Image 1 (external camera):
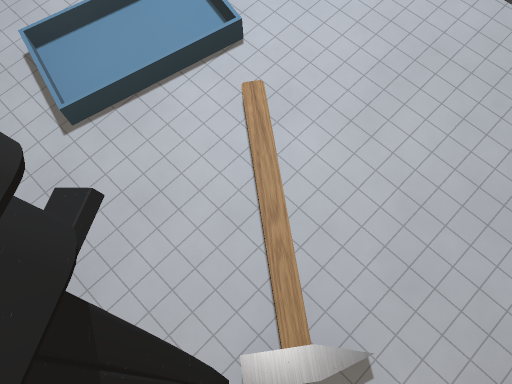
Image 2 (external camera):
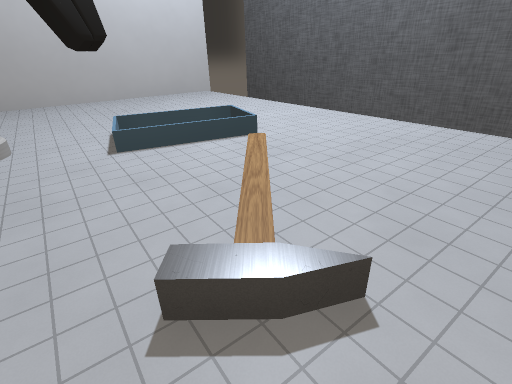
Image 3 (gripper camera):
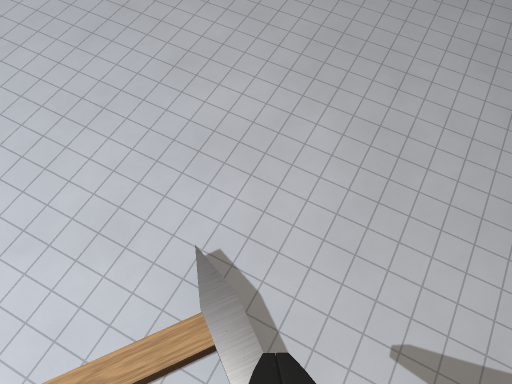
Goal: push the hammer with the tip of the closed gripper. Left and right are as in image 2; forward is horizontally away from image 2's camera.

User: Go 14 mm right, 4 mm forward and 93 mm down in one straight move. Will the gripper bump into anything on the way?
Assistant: Yes.
